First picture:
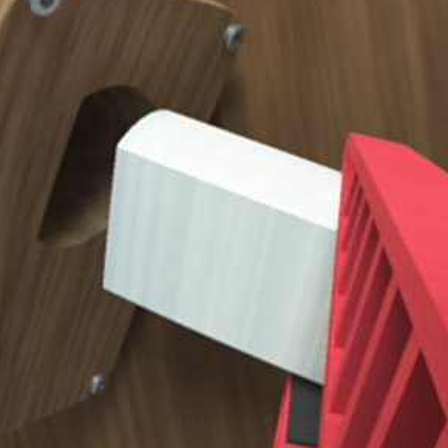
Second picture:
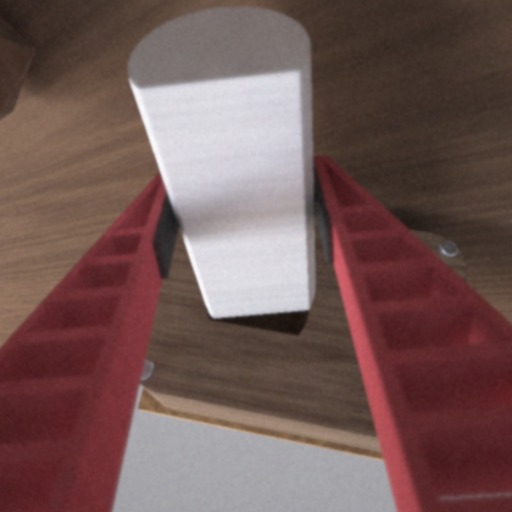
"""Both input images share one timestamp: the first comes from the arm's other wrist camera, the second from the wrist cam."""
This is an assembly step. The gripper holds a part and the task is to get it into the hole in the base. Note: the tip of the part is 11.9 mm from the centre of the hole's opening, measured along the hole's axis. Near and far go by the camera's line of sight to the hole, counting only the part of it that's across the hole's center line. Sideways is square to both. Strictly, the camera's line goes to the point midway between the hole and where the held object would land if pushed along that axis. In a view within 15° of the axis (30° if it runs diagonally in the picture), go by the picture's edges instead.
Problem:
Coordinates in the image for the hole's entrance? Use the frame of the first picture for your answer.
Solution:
(94, 168)
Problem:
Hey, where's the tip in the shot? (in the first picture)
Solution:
(139, 200)
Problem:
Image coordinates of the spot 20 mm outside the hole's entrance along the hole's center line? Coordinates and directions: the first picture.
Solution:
(172, 223)
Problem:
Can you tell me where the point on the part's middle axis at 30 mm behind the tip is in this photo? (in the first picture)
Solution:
(294, 263)
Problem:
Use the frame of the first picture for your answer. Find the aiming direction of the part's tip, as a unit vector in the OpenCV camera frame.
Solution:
[-0.93, -0.34, 0.18]
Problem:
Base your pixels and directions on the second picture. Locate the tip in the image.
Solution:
(259, 283)
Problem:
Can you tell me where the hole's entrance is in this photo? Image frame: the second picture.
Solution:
(258, 296)
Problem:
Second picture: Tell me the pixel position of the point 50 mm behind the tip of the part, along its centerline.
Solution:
(238, 167)
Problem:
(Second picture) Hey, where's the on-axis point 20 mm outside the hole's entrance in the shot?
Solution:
(259, 274)
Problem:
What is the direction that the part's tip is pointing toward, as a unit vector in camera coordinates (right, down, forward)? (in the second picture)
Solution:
[0.11, 0.74, 0.67]
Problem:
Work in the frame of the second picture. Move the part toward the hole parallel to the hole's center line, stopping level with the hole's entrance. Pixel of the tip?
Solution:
(258, 296)
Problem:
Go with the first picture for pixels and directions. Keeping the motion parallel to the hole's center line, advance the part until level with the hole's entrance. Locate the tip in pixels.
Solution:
(95, 169)
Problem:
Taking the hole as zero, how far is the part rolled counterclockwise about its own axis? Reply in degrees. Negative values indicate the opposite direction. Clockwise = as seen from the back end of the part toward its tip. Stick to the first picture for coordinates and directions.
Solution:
+13
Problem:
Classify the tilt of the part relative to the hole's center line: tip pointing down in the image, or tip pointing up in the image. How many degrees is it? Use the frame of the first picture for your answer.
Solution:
Down, 11°
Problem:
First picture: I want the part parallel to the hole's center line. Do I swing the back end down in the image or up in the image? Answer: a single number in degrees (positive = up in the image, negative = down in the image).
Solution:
-11
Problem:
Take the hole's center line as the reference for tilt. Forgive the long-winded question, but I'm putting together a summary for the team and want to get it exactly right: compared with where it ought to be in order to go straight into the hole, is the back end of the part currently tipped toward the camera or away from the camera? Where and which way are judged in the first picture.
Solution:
Away
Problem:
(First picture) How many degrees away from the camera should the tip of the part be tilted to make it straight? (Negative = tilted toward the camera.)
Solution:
6°
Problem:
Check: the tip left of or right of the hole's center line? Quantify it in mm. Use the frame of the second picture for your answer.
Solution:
Right, 0.1 mm
